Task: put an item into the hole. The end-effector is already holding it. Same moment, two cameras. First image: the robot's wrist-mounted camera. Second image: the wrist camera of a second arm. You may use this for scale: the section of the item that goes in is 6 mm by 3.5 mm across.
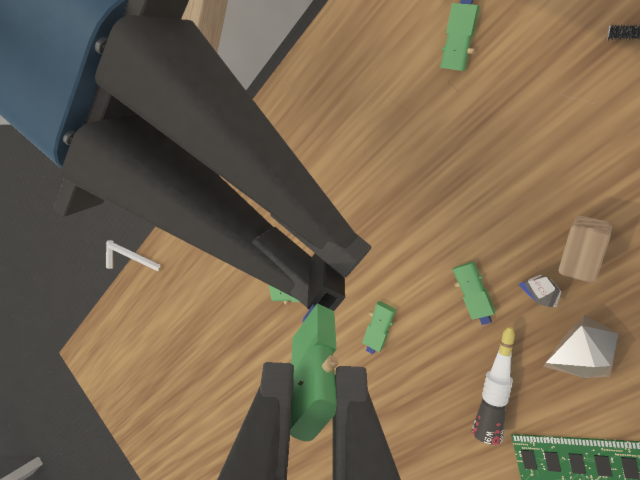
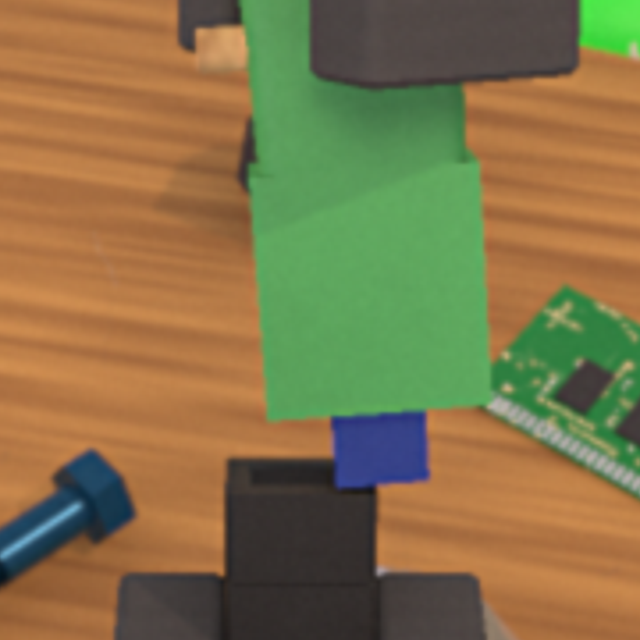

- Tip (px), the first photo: [313, 313]
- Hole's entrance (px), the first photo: [326, 302]
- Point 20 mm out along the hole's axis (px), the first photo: [325, 353]
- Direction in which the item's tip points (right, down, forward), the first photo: [-0.01, -0.51, 0.86]
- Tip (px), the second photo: [381, 476]
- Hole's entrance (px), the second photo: [300, 475]
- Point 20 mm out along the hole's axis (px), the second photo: [301, 174]
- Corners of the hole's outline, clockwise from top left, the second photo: [252, 465], [347, 465], [349, 485], [251, 485]
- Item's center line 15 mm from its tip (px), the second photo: [367, 250]
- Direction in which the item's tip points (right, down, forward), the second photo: [0.07, 0.98, 0.18]
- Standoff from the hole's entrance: 0 mm
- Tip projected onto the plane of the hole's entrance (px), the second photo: [381, 481]
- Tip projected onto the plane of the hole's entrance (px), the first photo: [313, 312]

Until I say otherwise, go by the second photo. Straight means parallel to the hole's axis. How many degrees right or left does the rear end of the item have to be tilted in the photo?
4° right.

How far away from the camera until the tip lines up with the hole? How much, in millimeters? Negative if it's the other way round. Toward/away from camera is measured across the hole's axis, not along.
1

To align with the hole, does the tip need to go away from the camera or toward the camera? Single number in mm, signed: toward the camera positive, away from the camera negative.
-1

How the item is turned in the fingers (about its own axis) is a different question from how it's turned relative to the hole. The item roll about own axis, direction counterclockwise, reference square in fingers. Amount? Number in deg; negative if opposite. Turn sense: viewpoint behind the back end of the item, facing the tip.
-28

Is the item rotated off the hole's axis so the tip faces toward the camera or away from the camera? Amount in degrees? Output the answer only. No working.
0 degrees

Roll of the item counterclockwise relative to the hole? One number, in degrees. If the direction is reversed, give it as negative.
1
